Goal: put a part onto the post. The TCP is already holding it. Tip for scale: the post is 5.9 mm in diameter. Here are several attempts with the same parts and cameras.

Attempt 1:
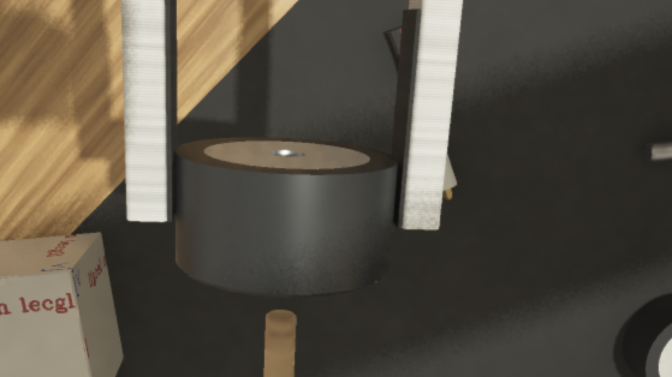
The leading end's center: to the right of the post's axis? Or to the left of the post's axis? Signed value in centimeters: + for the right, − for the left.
0.0
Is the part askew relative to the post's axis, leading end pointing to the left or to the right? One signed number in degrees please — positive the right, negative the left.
0.0
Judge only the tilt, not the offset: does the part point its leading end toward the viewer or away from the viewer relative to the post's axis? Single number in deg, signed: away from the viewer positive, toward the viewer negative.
0.0
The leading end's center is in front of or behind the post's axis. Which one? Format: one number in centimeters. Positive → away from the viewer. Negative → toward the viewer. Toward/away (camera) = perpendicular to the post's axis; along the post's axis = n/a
0.0
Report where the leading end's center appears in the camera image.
x=283, y=262

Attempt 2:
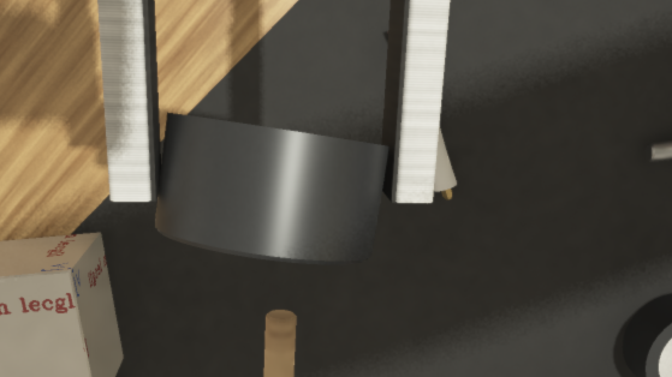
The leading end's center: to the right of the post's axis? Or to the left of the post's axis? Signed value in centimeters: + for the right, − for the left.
-0.4
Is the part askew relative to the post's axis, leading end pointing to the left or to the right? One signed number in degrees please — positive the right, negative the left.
-5.8
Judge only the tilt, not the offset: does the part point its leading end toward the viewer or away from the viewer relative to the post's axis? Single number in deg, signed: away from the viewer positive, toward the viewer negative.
-7.8
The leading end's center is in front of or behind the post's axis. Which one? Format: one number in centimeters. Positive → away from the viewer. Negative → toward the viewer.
-0.2
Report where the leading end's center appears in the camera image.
x=264, y=242

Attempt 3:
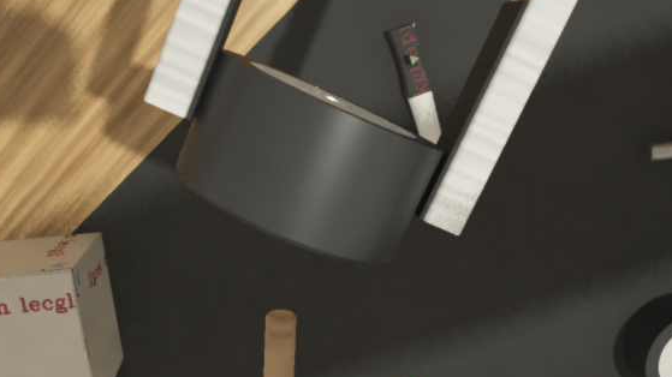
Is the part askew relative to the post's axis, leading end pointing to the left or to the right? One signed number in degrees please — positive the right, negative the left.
-20.6
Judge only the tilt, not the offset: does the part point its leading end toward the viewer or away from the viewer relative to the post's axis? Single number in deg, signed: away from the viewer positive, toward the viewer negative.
-0.7
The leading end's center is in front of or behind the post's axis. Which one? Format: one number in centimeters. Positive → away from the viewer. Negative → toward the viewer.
-0.9
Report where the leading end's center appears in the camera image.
x=285, y=212

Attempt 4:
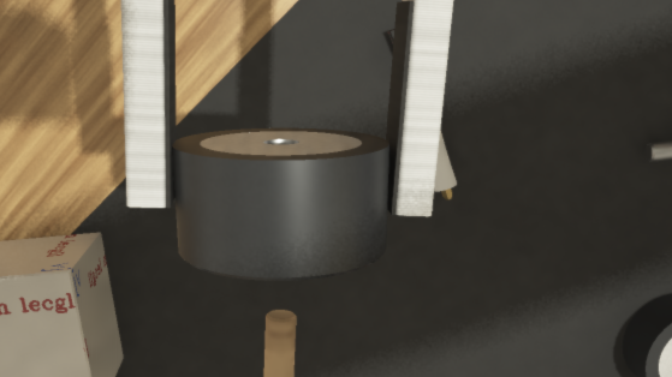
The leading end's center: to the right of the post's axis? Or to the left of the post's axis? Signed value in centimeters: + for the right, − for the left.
0.0
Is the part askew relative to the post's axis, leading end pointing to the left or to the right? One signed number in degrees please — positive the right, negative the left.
3.0
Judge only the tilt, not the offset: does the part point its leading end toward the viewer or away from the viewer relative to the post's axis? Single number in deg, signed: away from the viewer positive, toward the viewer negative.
0.1
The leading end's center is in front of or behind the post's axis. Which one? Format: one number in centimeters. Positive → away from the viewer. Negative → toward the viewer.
0.4
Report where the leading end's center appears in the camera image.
x=283, y=249

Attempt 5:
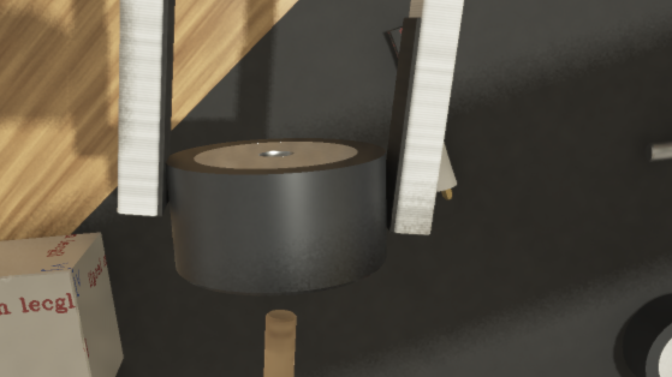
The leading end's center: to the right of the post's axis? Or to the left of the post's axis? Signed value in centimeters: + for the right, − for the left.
0.0
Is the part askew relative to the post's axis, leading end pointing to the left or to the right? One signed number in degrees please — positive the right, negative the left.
5.1
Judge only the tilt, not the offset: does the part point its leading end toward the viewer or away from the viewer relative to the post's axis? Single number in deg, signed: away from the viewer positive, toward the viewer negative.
0.0
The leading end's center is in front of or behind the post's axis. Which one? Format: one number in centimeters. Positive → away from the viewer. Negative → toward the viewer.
0.2
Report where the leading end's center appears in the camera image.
x=282, y=261

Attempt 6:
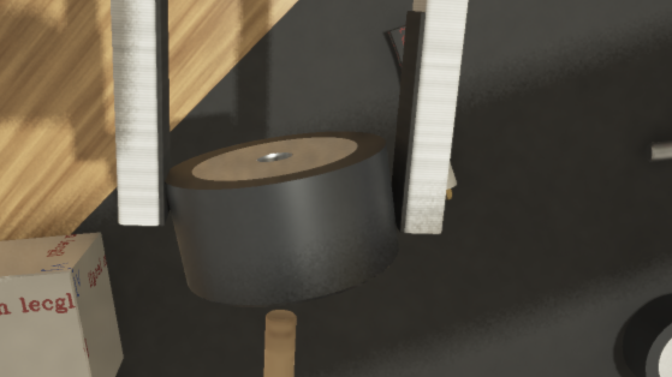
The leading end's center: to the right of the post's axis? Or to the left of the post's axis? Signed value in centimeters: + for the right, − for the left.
0.2
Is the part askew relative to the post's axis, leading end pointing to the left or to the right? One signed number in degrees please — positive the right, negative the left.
11.7
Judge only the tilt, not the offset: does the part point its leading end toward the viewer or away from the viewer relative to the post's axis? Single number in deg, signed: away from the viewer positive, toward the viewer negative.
2.6
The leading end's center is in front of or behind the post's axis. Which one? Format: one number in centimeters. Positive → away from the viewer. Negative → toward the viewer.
-0.1
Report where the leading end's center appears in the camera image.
x=293, y=264

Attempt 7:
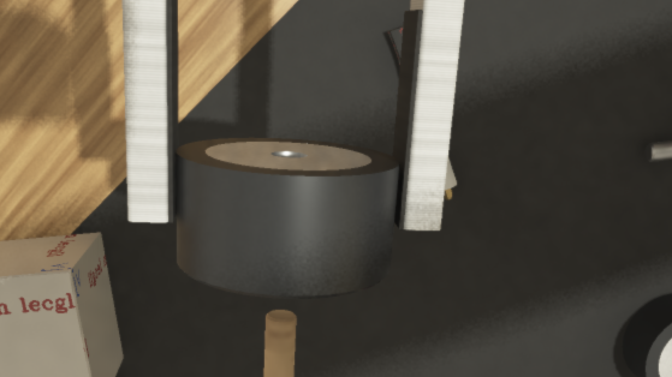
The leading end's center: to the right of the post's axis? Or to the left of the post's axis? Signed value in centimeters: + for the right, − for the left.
0.0
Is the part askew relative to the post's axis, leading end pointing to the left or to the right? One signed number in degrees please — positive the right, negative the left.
-0.3
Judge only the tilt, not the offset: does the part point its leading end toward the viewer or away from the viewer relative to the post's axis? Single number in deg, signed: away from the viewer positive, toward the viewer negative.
0.1
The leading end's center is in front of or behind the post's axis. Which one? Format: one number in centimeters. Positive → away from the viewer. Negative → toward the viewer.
0.0
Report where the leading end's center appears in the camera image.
x=284, y=263

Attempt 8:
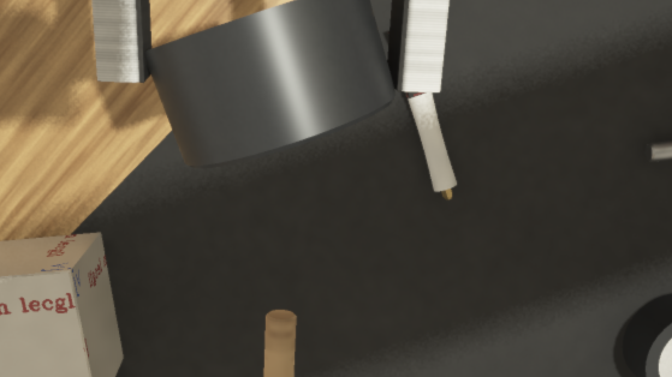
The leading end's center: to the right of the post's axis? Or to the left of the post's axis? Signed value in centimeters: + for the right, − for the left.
0.0
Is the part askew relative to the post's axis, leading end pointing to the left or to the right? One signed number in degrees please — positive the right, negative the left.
20.8
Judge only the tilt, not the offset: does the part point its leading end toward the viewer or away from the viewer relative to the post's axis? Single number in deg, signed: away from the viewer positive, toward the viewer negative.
0.6
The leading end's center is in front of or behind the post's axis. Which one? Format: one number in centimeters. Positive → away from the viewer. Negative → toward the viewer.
0.2
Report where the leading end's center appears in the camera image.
x=291, y=130
